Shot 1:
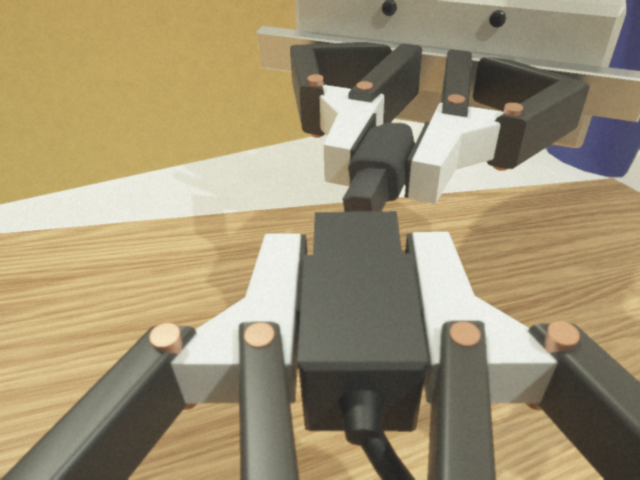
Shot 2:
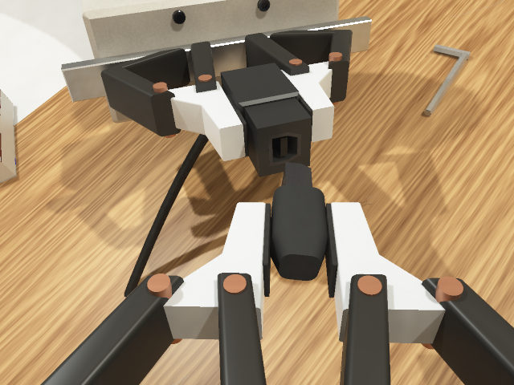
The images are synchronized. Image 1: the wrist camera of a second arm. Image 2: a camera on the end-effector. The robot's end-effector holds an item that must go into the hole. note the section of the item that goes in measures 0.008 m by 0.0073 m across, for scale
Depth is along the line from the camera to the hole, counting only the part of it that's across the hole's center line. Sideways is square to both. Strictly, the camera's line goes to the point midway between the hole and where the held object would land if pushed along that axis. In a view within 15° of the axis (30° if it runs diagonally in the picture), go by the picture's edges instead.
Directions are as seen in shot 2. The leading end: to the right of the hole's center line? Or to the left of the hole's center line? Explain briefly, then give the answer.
Leading end at (296, 174), hole at (284, 148)
Gap along the axis ≈ 12.0 mm
Pushed straight in, it lands at (281, 151)
Its miss has a component of 4.2 px to the left
Scale that way ≈ 3.35 px/mm
Offset = 4.2 / 3.35 = 1.3 mm
Final answer: Left
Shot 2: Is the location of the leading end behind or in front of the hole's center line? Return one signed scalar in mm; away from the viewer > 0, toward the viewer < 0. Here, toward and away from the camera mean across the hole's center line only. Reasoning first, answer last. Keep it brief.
Shot 2: leading end at (296, 174), hole at (284, 148)
Shot 1: leading end at (358, 210), hole at (355, 243)
Let g be the gap along the axis, d the offset away from shot 2's camera, and s the offset to the right in shot 2
s ≈ -1.3 mm
In shot 2 it looks 7.8 mm out along the axis: 0.63 g + 0.78 d + 0.01 s = 7.8
In shot 1 it looks 7.5 mm out along the axis: 0.68 g - 0.65 d + 0.35 s = 7.5
Solving: g = 12.0 mm, d = 0.3 mm
Final answer: 0.3
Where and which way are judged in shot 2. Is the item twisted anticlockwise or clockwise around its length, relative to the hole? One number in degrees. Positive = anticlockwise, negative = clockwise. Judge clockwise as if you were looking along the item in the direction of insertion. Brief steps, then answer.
Across its leading end, its midline runs from (283, 172) to (309, 175)
Matched to the hole, that would run from (283, 174) to (309, 174)
So it's rolled about 8° clockwise
Final answer: -8
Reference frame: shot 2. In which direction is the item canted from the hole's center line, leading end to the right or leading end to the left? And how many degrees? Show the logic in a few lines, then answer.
Leading end at (296, 174)
30 mm back along its center line: (299, 255)
If it were straight, that would be at (343, 248)
The difference has a component of 40.9 px to the left
At about 4.36 px/mm, that's 40.9 / 4.36 = 9.4 mm
Its back end leans asin(9.4 / 30) = 18° that way, so its leading end points to the right
Final answer: Right, 18°
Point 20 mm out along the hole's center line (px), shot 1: (353, 186)
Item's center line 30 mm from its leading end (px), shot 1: (393, 143)
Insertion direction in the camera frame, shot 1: [-0.02, 0.68, -0.74]
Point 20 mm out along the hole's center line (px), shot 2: (310, 188)
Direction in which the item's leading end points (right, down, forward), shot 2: [0.05, -0.65, 0.76]
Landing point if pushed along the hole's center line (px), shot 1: (359, 246)
